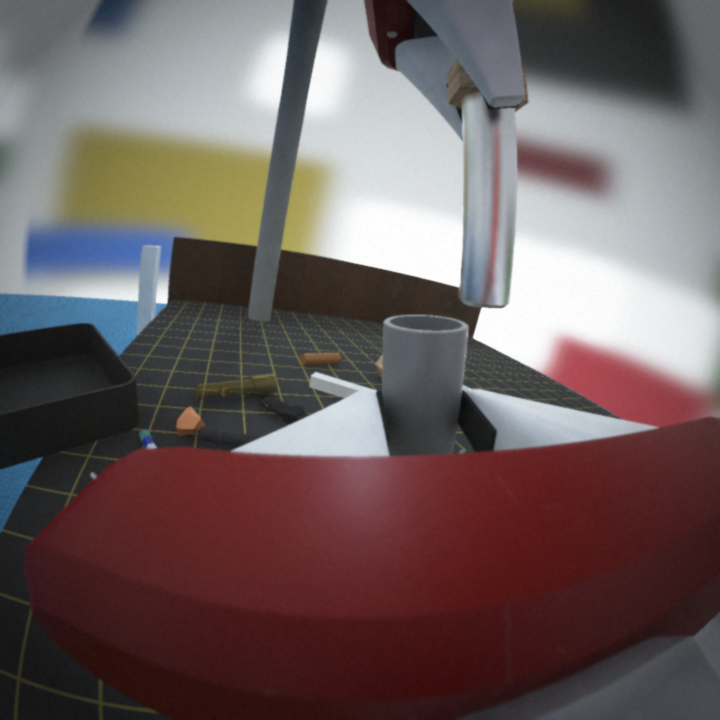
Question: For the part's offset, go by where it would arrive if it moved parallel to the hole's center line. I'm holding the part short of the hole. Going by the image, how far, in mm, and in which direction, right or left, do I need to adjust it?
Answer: 21.0 mm, left
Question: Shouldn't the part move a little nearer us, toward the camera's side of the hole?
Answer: Yes
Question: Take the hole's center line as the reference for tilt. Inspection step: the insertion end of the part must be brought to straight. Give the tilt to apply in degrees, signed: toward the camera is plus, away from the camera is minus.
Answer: 2.1°
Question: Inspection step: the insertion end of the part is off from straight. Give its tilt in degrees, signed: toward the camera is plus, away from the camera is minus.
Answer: -2.1°
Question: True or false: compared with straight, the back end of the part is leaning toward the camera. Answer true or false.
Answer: true
